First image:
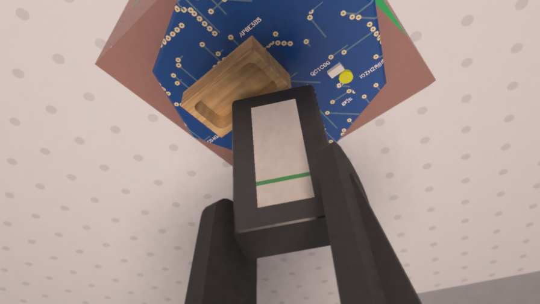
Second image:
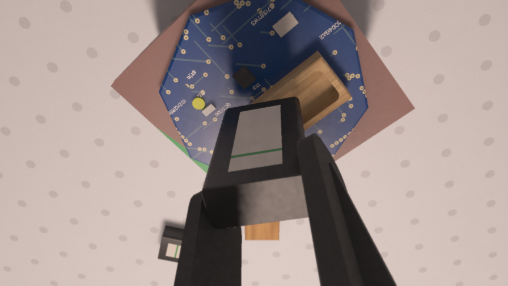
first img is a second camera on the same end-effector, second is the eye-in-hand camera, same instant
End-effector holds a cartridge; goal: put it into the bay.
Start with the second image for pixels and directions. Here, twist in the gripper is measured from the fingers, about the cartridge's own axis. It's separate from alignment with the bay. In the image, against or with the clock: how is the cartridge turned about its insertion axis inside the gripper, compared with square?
with the clock

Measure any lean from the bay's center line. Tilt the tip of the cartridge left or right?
Left

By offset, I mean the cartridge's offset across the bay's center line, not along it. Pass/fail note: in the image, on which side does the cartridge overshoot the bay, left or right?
Left

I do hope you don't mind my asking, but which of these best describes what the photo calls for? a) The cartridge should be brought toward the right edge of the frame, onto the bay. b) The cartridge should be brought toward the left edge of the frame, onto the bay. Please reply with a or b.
a

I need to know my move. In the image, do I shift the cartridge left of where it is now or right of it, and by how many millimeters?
Right of it, 11.4 mm

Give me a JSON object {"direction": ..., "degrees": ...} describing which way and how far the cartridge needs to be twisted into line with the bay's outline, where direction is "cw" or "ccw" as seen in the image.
{"direction": "ccw", "degrees": 28.7}

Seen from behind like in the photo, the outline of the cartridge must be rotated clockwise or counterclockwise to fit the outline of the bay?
counterclockwise

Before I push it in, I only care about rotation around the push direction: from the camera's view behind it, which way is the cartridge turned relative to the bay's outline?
Clockwise

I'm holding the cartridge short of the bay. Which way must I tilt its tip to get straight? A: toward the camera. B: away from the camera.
A

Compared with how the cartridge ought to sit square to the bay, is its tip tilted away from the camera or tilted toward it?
Away from the camera

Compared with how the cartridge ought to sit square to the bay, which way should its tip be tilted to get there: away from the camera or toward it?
Toward it
